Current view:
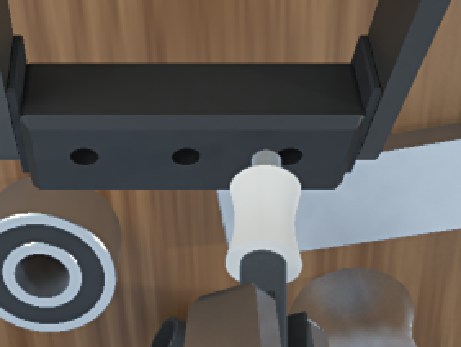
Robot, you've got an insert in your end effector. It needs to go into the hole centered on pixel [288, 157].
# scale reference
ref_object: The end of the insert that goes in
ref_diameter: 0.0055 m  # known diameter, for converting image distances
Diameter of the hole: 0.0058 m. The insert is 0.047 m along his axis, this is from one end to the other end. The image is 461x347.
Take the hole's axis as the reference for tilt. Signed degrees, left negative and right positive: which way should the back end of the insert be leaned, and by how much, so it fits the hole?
+6°
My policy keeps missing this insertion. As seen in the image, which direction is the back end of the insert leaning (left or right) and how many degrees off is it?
Left, 6 degrees
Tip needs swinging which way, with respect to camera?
Toward the camera.
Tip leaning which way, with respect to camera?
Away from the camera.
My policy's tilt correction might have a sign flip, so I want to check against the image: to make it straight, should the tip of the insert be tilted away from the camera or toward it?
The tip should be tilted toward the camera.
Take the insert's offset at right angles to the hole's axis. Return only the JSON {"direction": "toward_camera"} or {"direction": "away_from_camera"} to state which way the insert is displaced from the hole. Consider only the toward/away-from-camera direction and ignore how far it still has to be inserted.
{"direction": "toward_camera"}
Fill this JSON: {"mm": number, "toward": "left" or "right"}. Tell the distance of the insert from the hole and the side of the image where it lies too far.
{"mm": 4, "toward": "left"}
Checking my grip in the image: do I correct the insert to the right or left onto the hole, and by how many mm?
Right, 4 mm
